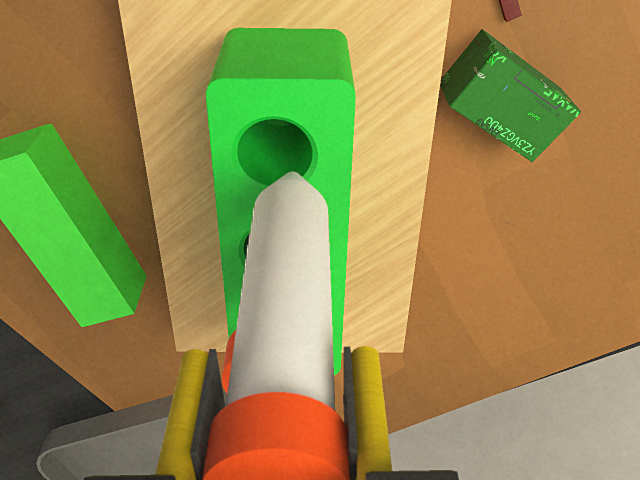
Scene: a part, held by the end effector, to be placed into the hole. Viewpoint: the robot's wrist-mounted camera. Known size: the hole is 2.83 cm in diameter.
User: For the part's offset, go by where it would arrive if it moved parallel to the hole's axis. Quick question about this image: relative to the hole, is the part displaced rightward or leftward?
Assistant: It's displaced rightward.

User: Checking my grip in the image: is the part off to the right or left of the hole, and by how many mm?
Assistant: Right, 7.2 mm

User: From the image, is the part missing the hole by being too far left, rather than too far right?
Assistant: No

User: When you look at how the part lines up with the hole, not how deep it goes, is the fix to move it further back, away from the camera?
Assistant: No

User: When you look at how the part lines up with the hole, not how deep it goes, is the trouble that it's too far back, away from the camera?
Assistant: Yes
